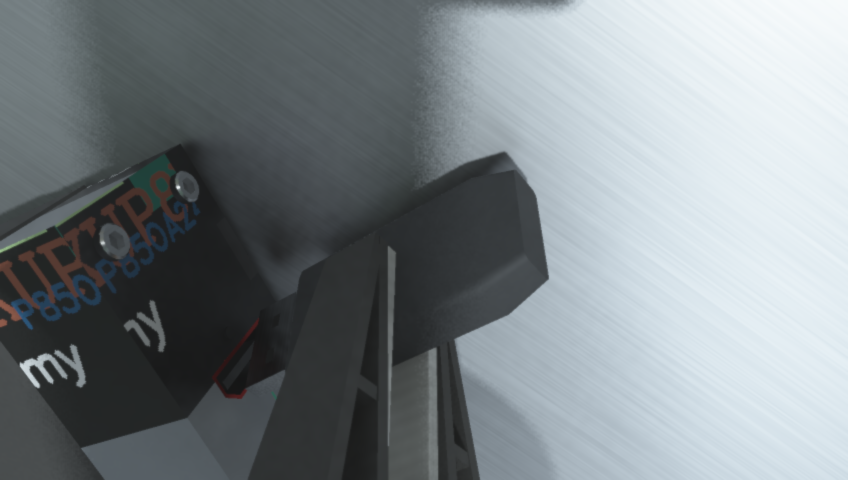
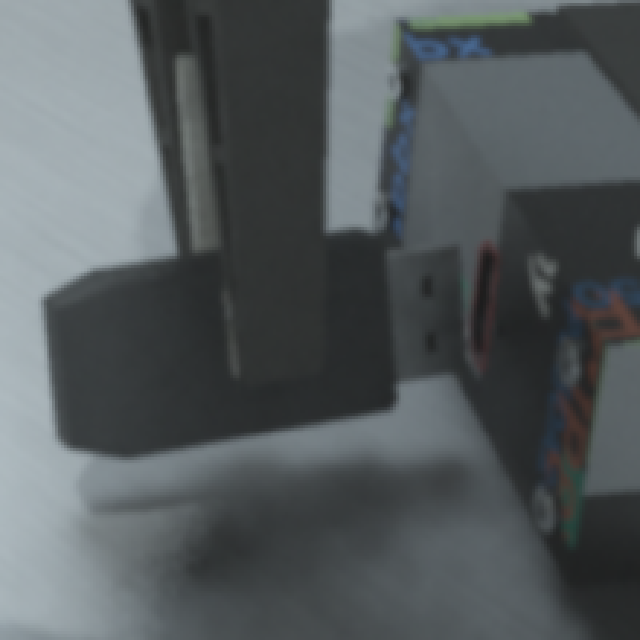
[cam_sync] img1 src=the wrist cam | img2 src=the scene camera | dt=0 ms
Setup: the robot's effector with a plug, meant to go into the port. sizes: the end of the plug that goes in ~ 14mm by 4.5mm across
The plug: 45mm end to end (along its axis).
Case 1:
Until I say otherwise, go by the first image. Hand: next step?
Tilt the plug's back end 7° toward the bottom of the picture and 3° further from the camera, pivoting on its tip. Turn it 22° clockwise, as seen from its back end. Then guide it straight in.
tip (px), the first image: [262, 356]
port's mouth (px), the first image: [246, 361]
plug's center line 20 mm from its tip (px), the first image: [368, 303]
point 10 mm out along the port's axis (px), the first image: [301, 344]
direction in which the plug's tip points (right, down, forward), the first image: [-0.80, 0.42, 0.42]
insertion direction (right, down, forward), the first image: [-0.87, 0.30, 0.39]
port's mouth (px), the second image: [482, 302]
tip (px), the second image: [455, 304]
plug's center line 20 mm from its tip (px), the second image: [284, 334]
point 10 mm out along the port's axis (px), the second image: [394, 308]
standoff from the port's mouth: 3.1 mm
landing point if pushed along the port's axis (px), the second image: [482, 302]
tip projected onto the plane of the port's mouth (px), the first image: [246, 361]
